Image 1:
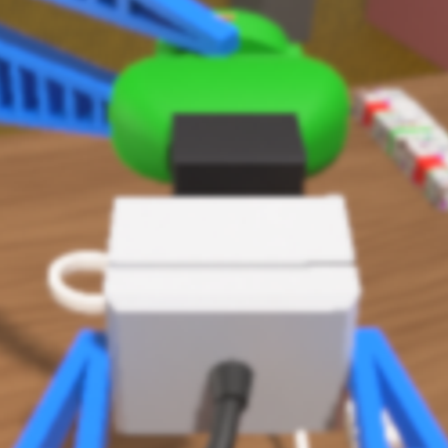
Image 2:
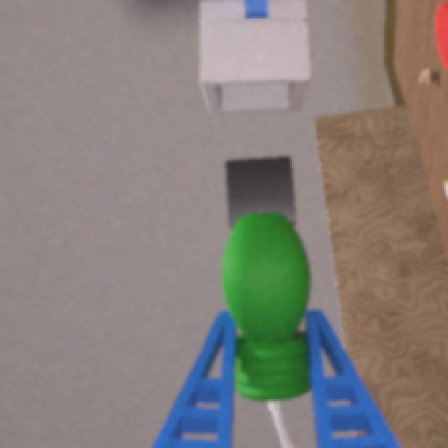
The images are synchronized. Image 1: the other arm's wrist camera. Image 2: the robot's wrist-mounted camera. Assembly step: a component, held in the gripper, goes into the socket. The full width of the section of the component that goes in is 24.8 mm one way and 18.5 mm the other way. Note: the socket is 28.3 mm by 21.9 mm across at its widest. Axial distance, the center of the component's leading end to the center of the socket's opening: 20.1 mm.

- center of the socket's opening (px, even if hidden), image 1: x=228, y=268
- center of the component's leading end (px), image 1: x=239, y=202
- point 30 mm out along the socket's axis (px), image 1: x=226, y=170
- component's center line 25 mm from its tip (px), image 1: x=231, y=136
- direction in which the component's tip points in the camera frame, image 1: [0.04, 0.35, -0.94]
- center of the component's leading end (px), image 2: x=259, y=165
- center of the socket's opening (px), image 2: x=255, y=98
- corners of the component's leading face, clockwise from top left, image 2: x=226, y=159, x=289, y=155, x=287, y=170, x=232, y=174
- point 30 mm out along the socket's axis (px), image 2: x=257, y=197
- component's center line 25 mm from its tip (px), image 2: x=264, y=249
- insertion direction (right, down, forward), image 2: [-0.03, -0.97, 0.25]
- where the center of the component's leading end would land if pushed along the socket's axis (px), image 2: x=257, y=100
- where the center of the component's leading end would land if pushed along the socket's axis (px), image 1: x=242, y=271

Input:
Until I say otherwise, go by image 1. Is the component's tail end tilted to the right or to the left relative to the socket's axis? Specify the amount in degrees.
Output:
2 deg left

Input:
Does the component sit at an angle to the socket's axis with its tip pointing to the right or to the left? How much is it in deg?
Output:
2 deg right

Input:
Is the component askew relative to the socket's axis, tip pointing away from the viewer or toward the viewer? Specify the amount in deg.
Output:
2 deg toward

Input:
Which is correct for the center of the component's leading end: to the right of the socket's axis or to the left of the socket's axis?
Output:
right

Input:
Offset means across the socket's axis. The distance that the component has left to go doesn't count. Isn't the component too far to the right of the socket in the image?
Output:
Yes

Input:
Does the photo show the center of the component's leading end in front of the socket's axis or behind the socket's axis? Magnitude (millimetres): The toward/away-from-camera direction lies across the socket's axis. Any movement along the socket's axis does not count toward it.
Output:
0.8 mm behind

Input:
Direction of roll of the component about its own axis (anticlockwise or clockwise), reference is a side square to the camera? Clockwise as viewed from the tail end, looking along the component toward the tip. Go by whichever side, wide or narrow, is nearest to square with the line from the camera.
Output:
anticlockwise

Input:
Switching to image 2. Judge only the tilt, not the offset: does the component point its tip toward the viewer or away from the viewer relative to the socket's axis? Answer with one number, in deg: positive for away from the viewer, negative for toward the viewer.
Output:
+2

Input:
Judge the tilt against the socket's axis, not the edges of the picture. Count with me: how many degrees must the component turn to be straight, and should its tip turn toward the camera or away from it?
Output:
2 degrees, toward the camera.

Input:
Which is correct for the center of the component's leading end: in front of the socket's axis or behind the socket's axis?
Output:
behind

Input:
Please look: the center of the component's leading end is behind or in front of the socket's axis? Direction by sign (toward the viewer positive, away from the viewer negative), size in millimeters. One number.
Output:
-2.3
